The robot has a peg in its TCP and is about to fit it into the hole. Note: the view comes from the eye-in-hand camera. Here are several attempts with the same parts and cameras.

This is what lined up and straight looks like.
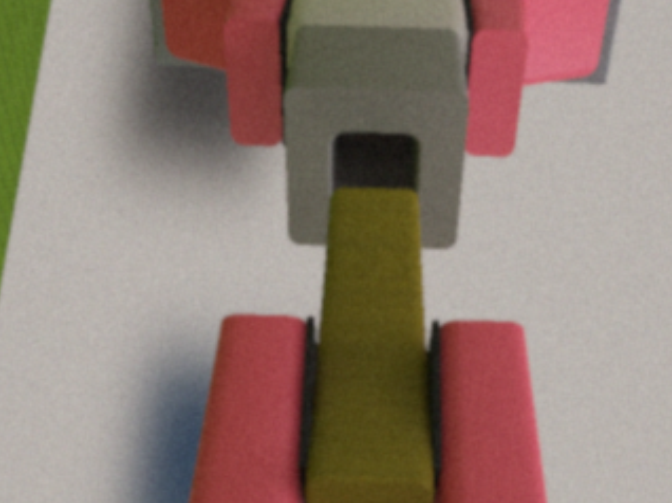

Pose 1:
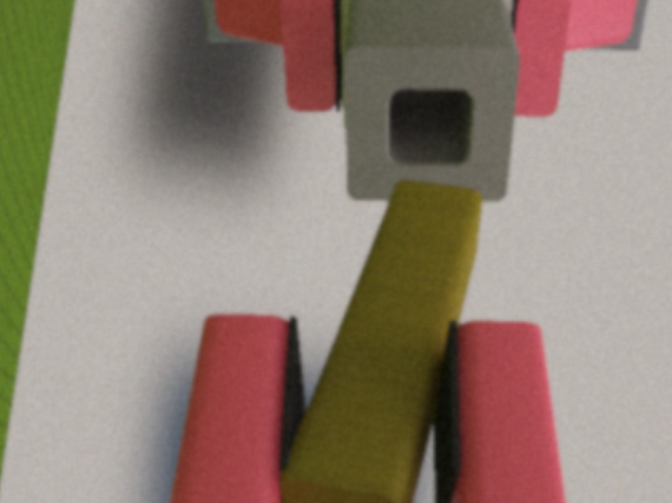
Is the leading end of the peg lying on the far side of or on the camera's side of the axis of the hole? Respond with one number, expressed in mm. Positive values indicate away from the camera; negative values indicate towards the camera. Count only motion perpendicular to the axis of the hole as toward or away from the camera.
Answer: 0.0

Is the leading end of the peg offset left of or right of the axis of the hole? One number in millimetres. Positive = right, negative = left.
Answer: 0.0

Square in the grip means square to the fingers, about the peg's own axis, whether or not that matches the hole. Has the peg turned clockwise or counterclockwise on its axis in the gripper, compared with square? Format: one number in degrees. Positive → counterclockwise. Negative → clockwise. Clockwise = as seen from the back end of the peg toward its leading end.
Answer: 1
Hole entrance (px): (429, 128)
